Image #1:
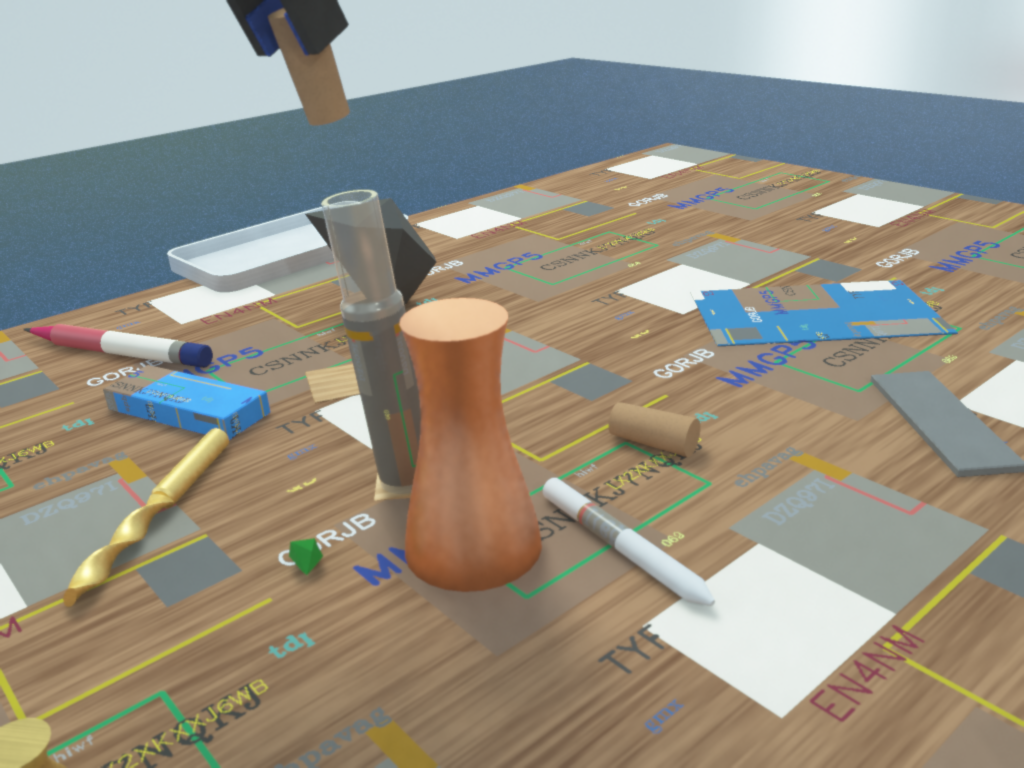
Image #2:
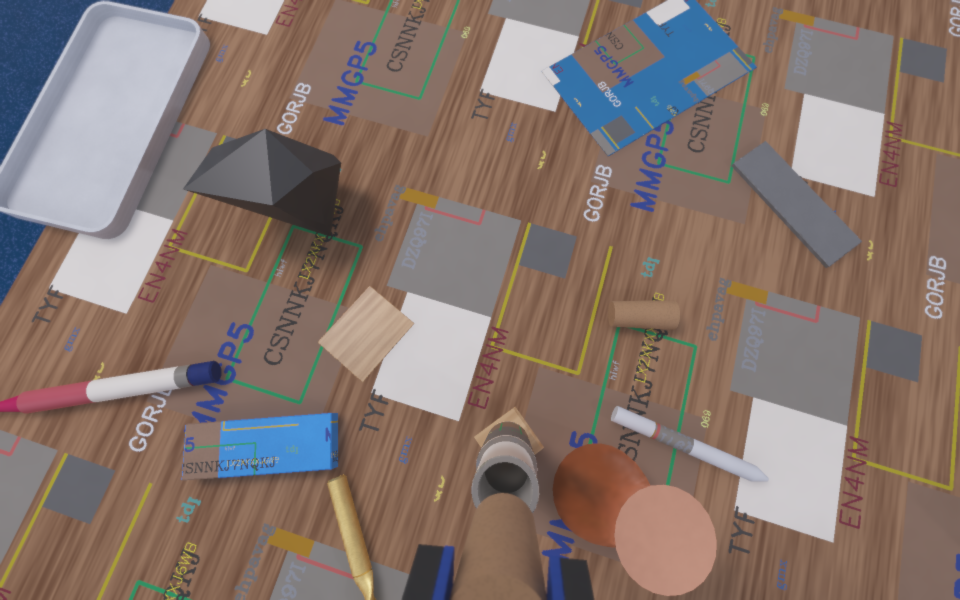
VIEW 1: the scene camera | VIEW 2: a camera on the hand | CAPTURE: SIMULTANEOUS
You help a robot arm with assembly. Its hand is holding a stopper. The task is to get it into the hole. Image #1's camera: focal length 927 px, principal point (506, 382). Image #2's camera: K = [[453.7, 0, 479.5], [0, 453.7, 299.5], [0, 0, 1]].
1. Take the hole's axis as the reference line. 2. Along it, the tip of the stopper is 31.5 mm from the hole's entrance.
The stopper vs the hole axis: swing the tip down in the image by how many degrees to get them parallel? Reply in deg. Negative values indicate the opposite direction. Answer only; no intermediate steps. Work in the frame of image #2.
9
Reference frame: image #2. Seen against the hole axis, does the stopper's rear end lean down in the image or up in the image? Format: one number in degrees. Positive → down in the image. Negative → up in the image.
9
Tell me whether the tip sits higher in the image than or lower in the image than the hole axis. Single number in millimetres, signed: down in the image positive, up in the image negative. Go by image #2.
1.5
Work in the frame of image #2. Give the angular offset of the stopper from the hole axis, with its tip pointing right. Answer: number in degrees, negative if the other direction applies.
1
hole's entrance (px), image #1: (349, 198)
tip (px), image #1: (329, 117)
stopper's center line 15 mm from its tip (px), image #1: (316, 77)
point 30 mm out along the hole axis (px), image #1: (332, 120)
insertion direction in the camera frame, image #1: [0.13, 0.88, 0.45]
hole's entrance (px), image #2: (505, 490)
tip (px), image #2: (503, 524)
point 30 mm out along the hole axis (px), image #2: (503, 516)
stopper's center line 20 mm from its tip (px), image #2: (500, 567)
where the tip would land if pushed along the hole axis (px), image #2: (505, 495)
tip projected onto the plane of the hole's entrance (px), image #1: (346, 199)
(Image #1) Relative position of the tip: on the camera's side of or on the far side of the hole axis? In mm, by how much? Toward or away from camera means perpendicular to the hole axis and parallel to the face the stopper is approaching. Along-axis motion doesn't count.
1.0 mm to the camera's side
